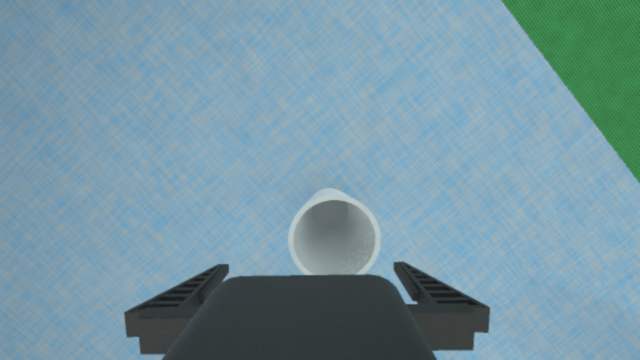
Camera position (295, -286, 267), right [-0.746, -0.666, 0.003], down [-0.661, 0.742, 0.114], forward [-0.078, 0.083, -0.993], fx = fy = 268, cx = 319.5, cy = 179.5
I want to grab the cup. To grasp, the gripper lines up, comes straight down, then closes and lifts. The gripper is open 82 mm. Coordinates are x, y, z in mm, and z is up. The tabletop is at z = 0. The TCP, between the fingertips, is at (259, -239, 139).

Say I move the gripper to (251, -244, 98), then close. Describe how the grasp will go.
The fingers miss it, and close on air.

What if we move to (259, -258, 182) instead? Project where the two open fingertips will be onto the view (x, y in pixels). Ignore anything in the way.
(220, 286) and (466, 282)

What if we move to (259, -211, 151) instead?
(181, 323) and (358, 321)

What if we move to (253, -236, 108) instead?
(250, 256) and (383, 254)

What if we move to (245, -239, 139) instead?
(251, 286) and (413, 283)

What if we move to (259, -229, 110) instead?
(234, 259) and (368, 257)

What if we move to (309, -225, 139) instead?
(133, 224) and (300, 222)

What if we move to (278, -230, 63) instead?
(236, 218) and (341, 217)
